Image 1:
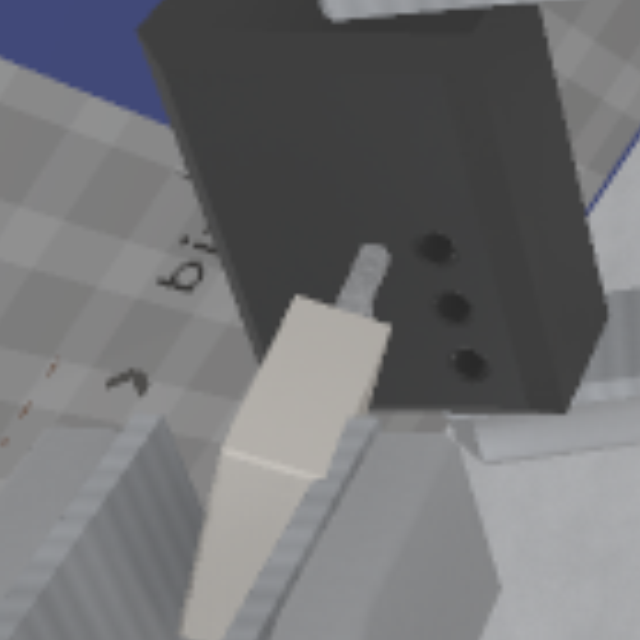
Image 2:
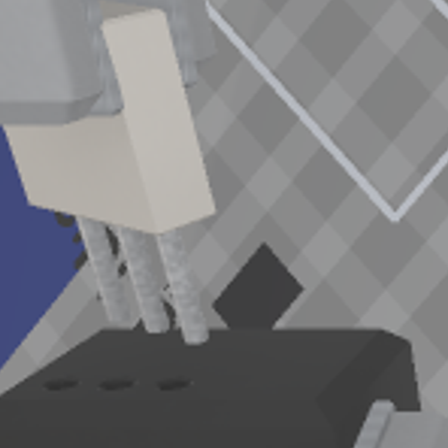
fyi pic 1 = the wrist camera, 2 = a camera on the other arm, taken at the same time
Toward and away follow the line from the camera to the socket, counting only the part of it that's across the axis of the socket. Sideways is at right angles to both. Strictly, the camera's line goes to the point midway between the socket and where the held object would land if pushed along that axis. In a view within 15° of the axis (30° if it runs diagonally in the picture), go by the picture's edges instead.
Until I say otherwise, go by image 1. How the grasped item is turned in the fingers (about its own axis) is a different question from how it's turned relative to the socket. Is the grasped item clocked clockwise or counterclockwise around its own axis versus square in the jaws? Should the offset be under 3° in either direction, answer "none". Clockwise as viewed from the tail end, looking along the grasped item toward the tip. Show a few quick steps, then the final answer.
Across its tip, its midline runs from (346, 306) to (372, 315)
Square in the fingers, that would run from (346, 311) to (372, 310)
So it's rolled about 26° clockwise
Answer: clockwise
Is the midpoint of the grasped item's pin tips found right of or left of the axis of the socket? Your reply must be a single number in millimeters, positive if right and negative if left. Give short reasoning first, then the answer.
Tip at (359, 310), socket at (452, 309)
Gap along the axis ≈ 3.5 mm
Pushed straight in, it lands at (375, 285)
Its miss has a component of 78.6 px left
Scale that way ≈ 14.56 px/mm
Offset = 78.6 / 14.56 = 5.4 mm
Answer: -5.4
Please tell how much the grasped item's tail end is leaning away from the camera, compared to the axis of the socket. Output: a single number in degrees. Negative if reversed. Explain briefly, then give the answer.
If it were straight, the grasped item would be seen about 40° from end-on
It's seen about 36° from end-on
Its tail end leans 40 - 36 = 4° closer to the camera, so its tip points farther from the camera
Answer: -4
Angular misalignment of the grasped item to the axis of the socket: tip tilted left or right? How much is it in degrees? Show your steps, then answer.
Tip at (359, 310)
20 mm back along its center line: (286, 477)
If it were straight, that would be at (256, 480)
The difference has a component of 25.2 px right
At about 16.74 px/mm, that's 25.2 / 16.74 = 1.5 mm
Its tail end leans asin(1.5 / 20) = 4° that way, so its tip points left
Answer: 4° left
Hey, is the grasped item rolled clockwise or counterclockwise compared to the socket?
clockwise
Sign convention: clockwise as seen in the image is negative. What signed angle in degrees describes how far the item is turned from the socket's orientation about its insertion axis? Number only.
-26
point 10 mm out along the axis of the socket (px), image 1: (409, 387)
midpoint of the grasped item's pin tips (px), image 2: (158, 328)
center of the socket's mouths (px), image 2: (117, 383)
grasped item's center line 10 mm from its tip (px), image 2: (127, 225)
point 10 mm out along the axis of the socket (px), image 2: (89, 276)
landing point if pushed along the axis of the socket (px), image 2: (166, 363)
